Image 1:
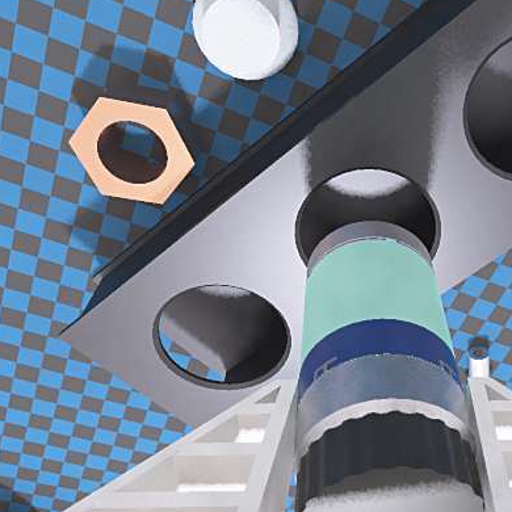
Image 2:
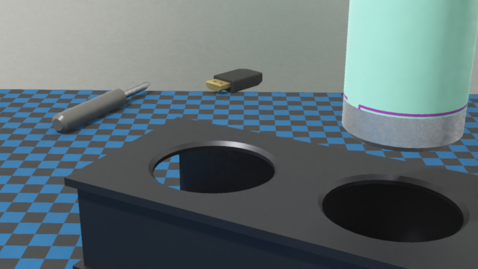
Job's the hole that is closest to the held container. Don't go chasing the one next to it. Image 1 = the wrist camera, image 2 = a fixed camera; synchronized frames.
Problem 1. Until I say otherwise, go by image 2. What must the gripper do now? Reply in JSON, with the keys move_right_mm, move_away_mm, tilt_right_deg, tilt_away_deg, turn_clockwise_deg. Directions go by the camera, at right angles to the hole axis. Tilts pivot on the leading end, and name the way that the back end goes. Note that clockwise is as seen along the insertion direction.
{"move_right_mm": -0.5, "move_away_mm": -1.2, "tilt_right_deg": 0, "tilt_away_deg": 0, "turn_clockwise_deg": 0}
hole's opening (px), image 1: (368, 235)
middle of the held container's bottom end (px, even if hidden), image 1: (370, 272)
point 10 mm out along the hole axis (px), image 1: (370, 251)
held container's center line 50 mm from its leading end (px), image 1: (381, 400)
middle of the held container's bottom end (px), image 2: (400, 132)
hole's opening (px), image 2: (392, 204)
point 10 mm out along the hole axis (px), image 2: (394, 175)
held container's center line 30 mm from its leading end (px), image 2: (410, 32)
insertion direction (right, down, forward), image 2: [-0.01, 0.93, 0.36]
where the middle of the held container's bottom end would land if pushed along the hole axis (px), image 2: (393, 203)
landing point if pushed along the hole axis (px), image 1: (366, 231)
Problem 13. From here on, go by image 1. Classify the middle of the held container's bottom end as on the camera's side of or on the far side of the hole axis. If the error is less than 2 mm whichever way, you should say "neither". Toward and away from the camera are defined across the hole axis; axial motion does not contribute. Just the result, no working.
neither
